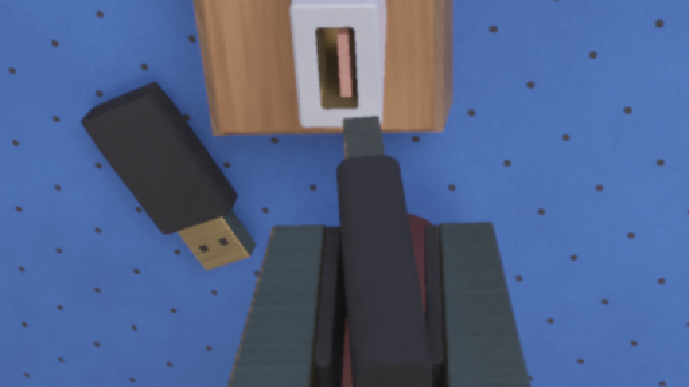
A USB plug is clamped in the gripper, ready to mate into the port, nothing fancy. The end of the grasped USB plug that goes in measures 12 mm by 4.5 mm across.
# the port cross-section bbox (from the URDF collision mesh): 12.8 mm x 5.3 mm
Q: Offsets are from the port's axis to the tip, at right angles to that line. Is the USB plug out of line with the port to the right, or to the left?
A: right
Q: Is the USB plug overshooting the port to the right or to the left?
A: right
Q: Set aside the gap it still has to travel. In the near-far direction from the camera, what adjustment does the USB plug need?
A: Move it nearer the camera.
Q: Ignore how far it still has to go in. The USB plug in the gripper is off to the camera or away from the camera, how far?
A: Away from the camera, 3.6 mm.
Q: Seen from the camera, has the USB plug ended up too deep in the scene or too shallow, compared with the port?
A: Too deep
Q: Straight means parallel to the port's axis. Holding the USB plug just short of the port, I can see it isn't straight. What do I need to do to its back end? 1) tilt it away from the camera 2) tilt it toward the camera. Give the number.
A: 2
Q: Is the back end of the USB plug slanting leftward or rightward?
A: It slants rightward.
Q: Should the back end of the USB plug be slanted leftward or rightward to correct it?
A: It should be slanted leftward.
